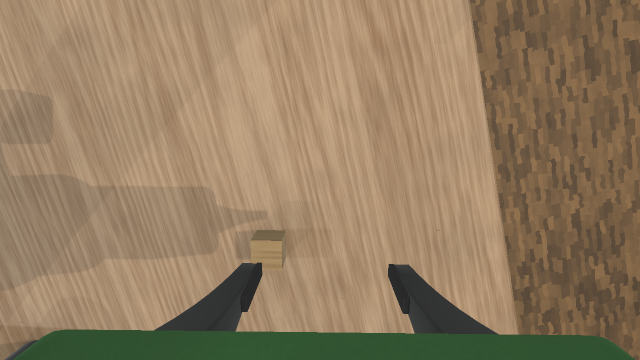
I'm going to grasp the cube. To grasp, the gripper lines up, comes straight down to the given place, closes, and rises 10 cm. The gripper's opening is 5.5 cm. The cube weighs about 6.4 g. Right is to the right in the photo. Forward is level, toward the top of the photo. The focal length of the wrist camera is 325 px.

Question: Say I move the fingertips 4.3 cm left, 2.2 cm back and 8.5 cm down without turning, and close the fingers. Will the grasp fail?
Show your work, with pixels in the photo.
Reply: Open fingertips: (226, 244) and (303, 244)
Their height above the table: 1.9 cm
Way in: clear.
The fingers overlap it by 0.3 cm from their tips.
Width at the pads: 2.1 cm
Once gripped, the pads press on it head-on.
Weight: about 6.4 g
Center of mass: (269, 249), 0.7 cm horizontally from the middle of where it's gripped
The pads can hold that.
Answer: No.

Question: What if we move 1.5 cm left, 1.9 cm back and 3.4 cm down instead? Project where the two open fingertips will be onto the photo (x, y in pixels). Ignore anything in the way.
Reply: (247, 272) and (346, 273)

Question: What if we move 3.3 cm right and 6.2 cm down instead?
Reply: (334, 224) and (422, 224)

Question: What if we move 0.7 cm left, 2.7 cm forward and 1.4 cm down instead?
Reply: (252, 201) and (370, 202)

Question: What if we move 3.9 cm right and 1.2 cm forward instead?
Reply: (351, 243) and (480, 244)

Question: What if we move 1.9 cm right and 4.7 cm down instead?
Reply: (311, 232) and (406, 233)

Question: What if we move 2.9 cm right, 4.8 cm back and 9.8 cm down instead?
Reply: (327, 270) and (399, 270)

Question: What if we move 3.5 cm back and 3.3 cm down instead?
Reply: (275, 300) and (374, 301)

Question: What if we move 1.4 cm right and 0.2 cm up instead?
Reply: (292, 272) and (420, 273)
